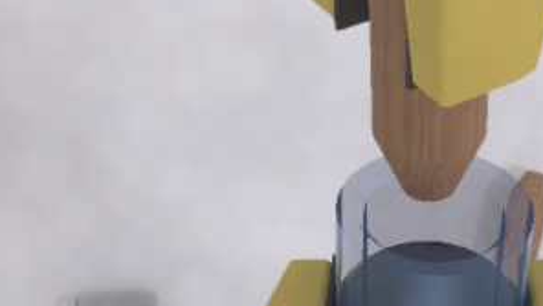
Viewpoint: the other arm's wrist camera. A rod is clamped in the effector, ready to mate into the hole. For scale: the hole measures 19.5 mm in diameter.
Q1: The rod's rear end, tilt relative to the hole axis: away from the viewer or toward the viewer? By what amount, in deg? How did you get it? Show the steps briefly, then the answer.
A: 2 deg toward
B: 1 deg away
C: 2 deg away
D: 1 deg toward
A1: Leading end at (429, 185)
10 mm back along its center line: (429, 123)
If it were straight, that would be at (432, 125)
The difference has a component of 1.5 px away from the viewer
At about 4.28 px/mm, that's 1.5 / 4.28 = 0.4 mm
Its rear end leans asin(0.4 / 10) = 2° that way, so its leading end points toward the viewer
Answer: C
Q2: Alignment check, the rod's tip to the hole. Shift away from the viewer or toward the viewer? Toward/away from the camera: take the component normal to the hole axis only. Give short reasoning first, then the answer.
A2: Leading end at (429, 185), hole at (435, 207)
Gap along the axis ≈ 2.0 mm
Pushed straight in, it lands at (428, 197)
Its miss has a component of 9.7 px away from the viewer
Scale that way ≈ 4.6 px/mm
Offset = 9.7 / 4.6 = 2.1 mm
Answer: toward
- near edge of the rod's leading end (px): (428, 201)
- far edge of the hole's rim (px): (437, 164)
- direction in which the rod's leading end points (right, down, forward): [0.00, 0.88, 0.47]
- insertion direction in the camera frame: [-0.04, 0.87, 0.50]
